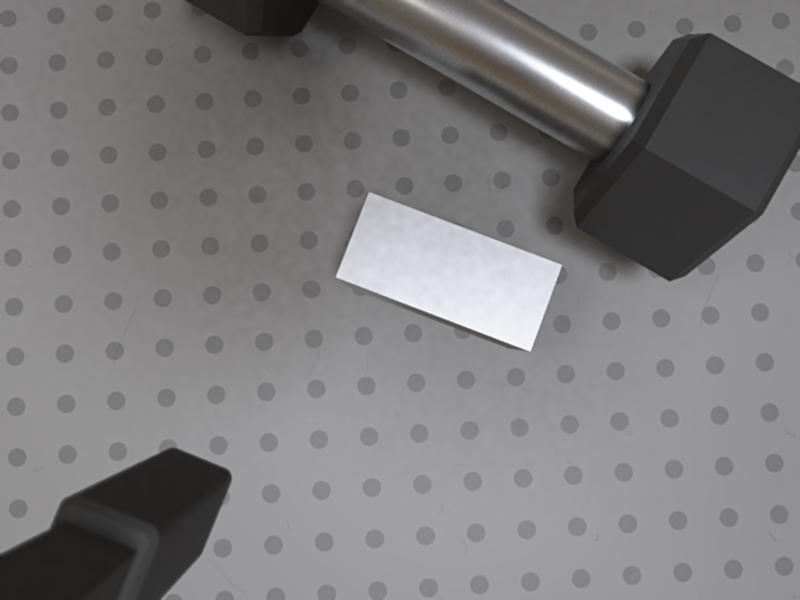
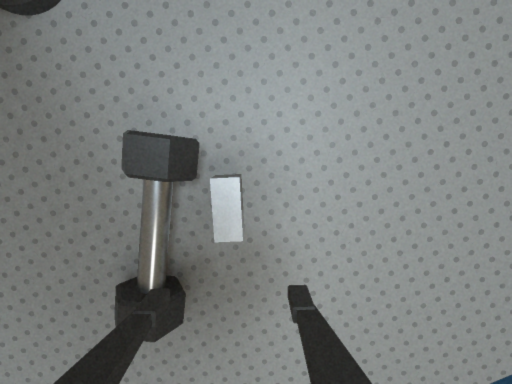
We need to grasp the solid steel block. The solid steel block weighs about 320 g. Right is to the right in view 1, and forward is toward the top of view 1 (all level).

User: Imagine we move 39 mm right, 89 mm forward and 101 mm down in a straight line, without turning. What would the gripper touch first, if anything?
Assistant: The dumbbell
